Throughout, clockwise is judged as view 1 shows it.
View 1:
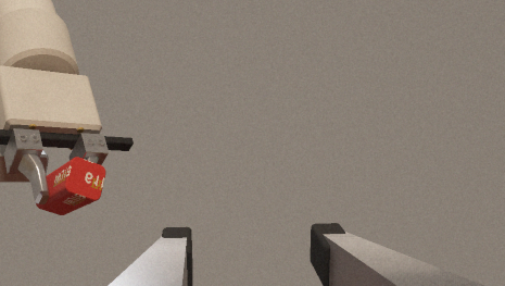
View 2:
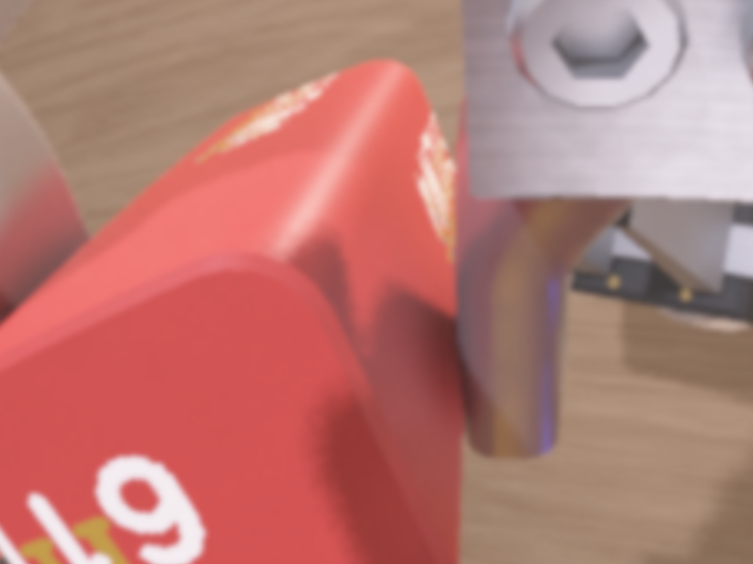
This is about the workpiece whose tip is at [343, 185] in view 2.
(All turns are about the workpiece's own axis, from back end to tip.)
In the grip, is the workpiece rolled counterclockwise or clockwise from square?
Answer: Clockwise
